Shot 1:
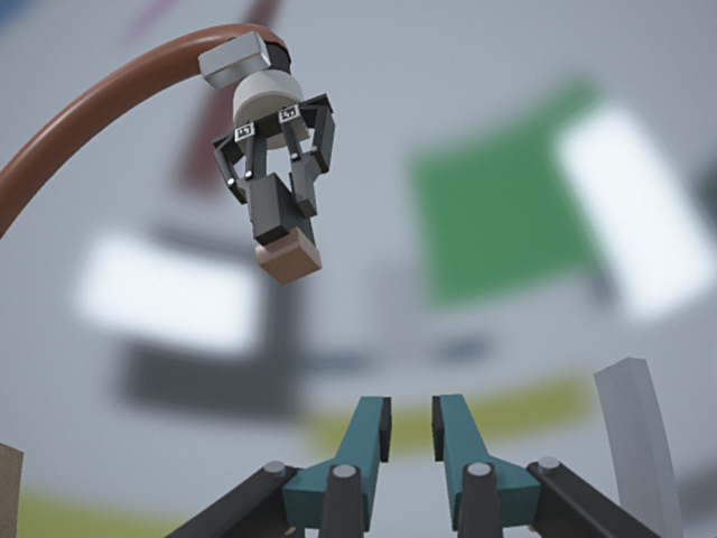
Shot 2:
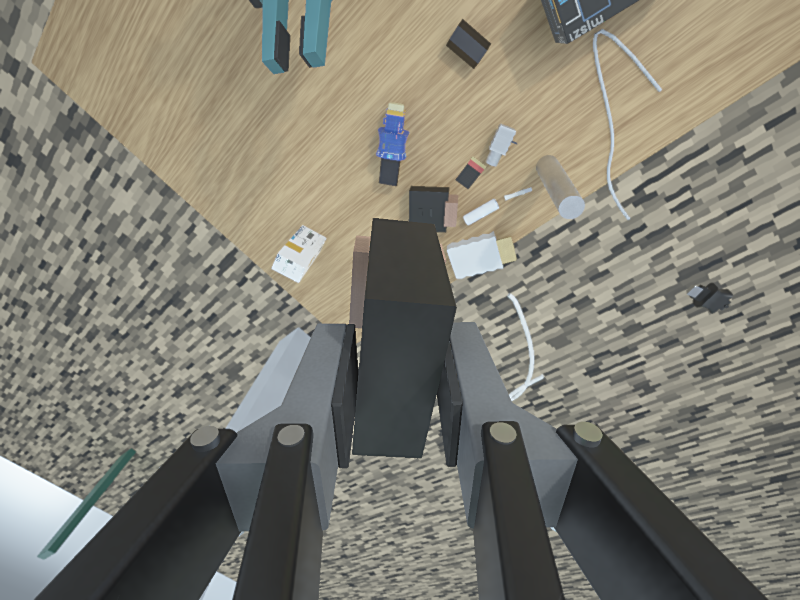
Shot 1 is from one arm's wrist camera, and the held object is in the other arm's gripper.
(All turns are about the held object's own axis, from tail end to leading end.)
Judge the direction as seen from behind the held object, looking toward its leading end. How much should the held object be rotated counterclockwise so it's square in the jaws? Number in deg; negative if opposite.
7
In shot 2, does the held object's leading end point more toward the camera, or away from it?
Away
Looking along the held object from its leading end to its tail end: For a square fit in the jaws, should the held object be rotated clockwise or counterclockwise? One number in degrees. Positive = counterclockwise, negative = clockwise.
-7
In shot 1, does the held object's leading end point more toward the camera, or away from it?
Toward
